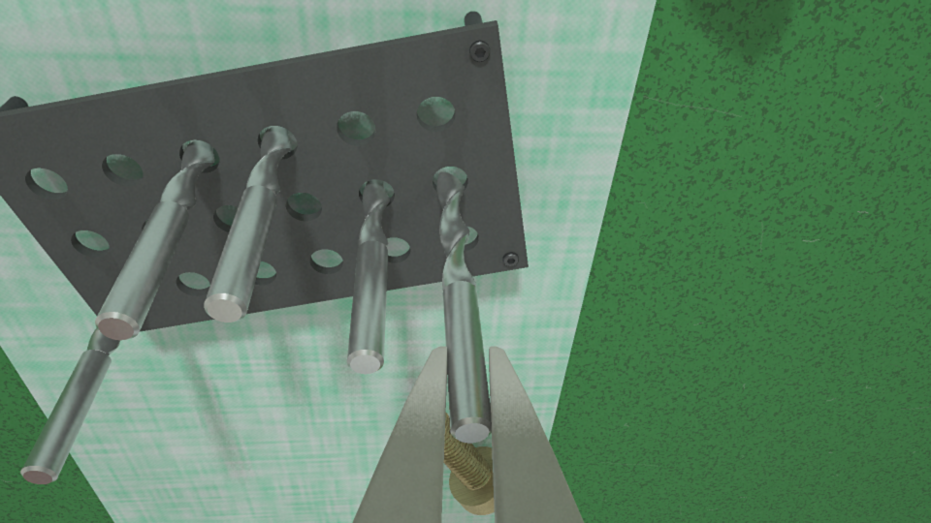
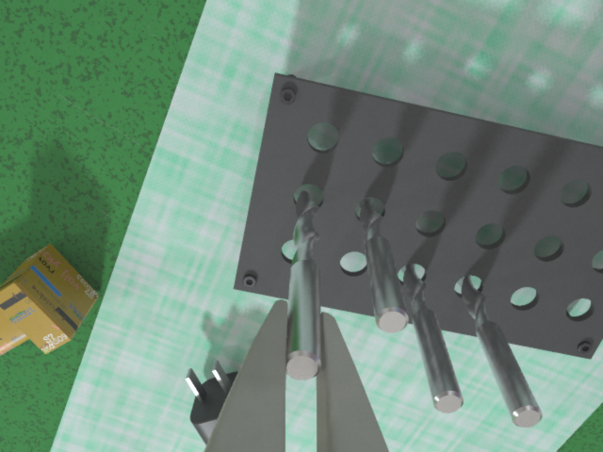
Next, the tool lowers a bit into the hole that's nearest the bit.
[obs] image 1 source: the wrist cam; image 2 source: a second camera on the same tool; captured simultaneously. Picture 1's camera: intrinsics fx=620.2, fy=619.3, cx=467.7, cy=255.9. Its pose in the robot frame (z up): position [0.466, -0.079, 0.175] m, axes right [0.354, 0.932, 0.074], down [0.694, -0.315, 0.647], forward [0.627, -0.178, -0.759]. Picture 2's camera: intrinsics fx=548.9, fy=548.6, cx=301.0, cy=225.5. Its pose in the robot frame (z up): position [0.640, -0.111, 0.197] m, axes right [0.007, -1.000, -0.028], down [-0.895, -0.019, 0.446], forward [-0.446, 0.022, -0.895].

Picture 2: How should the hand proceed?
It's lined up and straight, so push it straight in.
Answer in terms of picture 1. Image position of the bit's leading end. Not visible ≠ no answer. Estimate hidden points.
[450, 179]
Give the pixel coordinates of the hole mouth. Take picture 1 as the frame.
[450, 181]
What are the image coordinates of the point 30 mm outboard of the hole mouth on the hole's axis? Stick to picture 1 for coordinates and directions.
[456, 246]
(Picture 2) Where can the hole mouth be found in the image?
[308, 198]
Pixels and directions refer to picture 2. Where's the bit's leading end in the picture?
[307, 200]
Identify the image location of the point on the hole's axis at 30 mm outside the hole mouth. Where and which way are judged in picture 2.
[306, 238]
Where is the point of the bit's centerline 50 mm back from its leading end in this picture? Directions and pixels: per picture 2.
[305, 276]
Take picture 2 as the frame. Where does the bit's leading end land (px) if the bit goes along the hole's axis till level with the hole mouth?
[307, 200]
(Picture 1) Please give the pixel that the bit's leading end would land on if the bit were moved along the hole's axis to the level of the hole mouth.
[450, 179]
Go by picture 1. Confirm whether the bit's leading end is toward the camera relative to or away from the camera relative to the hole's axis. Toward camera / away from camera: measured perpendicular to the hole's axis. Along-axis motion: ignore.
toward
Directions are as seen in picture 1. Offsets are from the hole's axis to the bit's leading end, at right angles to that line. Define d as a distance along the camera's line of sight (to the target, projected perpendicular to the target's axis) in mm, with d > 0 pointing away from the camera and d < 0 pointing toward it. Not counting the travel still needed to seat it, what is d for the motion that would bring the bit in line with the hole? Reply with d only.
0.8
